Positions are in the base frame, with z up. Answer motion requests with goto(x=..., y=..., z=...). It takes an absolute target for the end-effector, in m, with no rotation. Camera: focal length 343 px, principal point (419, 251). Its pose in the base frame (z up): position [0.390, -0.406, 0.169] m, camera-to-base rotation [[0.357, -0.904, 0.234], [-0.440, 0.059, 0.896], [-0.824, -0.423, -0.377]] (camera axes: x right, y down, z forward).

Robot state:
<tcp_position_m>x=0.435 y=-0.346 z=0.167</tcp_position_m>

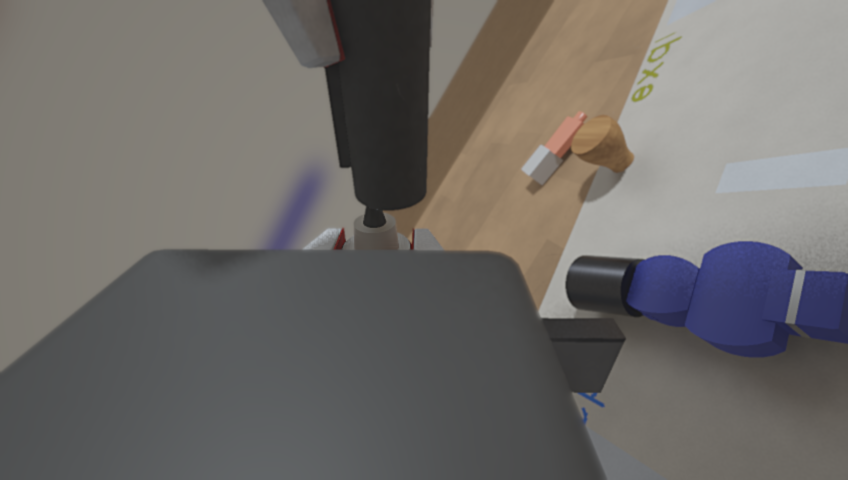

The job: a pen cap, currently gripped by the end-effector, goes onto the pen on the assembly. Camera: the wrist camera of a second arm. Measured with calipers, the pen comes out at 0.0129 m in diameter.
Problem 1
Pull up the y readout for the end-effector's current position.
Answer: -0.346
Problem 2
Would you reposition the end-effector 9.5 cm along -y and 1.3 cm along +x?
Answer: goto(x=0.448, y=-0.441, z=0.167)
